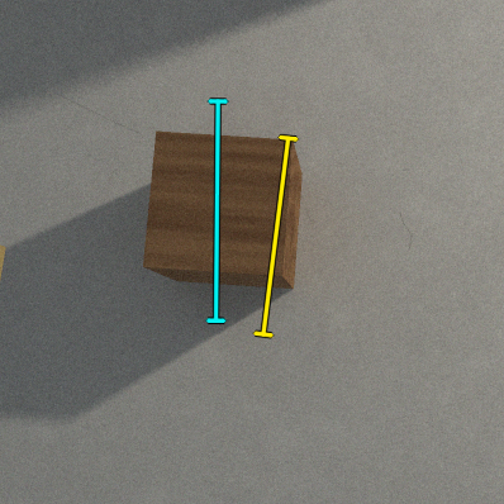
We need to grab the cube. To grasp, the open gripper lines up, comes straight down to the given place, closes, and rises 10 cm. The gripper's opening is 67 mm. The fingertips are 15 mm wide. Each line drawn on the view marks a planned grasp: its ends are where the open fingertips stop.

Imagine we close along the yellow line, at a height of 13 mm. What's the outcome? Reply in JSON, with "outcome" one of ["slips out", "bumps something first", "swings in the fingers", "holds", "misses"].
{"outcome": "holds"}
